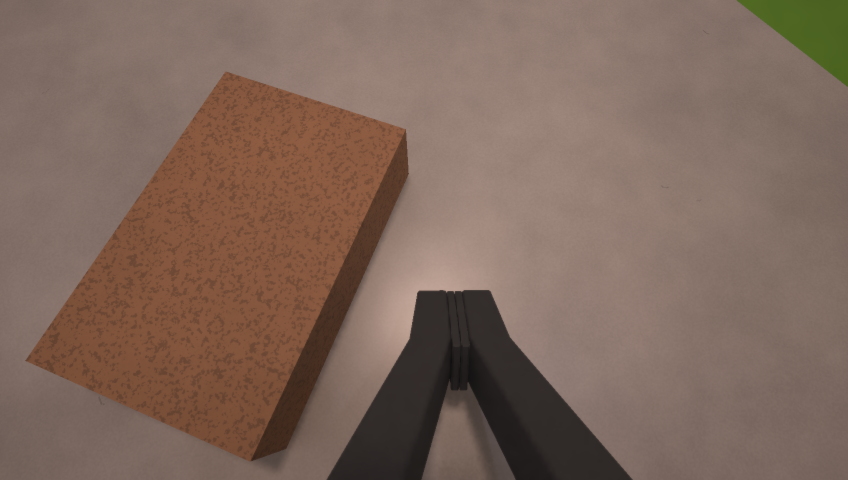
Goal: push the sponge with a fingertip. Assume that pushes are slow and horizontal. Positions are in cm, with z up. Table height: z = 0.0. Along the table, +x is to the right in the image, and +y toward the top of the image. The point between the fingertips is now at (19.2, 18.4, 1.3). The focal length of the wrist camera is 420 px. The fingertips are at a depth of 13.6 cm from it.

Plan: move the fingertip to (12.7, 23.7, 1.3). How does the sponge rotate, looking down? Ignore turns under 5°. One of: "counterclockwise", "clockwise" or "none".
counterclockwise
